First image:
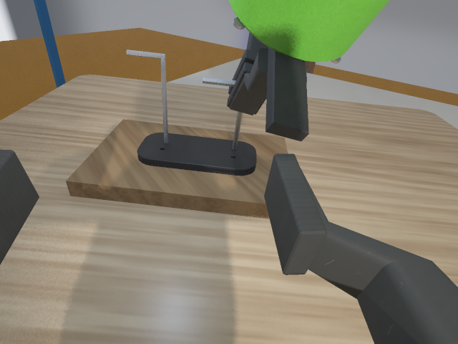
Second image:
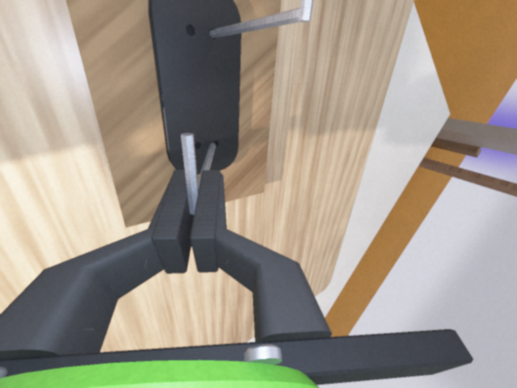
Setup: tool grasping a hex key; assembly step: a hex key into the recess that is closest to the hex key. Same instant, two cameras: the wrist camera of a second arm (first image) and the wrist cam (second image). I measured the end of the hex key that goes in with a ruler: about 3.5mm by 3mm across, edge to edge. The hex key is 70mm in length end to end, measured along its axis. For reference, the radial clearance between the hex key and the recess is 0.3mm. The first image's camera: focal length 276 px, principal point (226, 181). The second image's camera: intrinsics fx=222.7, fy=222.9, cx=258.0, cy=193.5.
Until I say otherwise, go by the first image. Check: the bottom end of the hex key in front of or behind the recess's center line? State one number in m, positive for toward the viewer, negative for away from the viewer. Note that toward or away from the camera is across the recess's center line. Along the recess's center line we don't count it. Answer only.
0.0028

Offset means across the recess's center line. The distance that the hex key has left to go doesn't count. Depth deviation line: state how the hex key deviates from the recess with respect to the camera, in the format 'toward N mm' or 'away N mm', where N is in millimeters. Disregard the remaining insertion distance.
toward 2.8 mm

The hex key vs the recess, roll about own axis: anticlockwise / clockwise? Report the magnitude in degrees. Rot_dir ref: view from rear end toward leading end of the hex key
Unclear from this view: probably between 24° clockwise and 19° anticlockwise. A closer look or another angle would help.

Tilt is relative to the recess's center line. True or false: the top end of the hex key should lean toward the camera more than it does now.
False

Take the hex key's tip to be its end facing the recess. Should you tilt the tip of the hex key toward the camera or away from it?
toward
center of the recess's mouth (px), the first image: (233, 149)
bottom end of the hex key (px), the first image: (234, 149)
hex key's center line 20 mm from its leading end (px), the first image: (236, 134)
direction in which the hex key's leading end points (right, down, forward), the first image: [-0.06, 0.43, 0.90]
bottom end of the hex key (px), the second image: (212, 145)
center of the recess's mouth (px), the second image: (215, 143)
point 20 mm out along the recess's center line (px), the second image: (231, 153)
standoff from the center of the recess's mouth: 0.0022 m
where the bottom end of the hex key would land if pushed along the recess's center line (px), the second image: (211, 144)
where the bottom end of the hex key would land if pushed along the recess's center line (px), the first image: (233, 151)

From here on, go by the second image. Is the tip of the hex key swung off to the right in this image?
Yes.

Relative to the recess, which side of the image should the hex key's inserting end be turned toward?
Left
